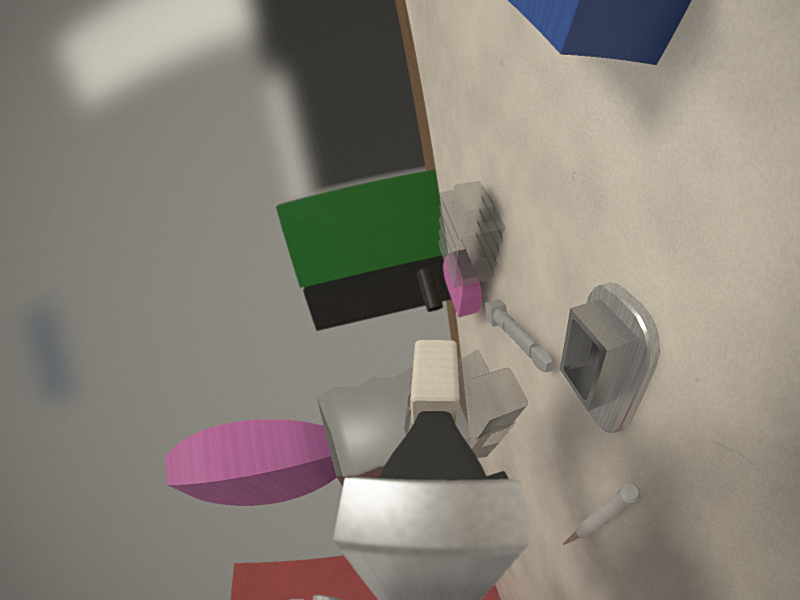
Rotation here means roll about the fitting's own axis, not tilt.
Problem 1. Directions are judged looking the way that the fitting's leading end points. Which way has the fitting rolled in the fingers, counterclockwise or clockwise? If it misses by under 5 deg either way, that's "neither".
Clockwise
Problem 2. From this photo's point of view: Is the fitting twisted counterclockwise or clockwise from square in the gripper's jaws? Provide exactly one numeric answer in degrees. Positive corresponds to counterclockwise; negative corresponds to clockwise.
-16
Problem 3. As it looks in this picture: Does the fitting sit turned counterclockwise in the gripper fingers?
No
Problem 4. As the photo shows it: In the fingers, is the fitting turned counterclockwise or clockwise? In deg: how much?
Clockwise, 16 deg
